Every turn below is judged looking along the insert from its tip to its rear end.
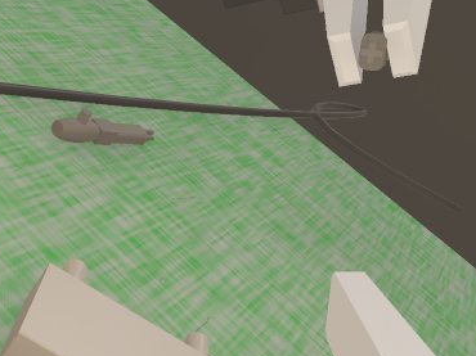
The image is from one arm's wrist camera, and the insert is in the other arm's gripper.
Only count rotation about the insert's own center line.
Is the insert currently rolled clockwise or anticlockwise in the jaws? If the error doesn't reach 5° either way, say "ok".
Clockwise
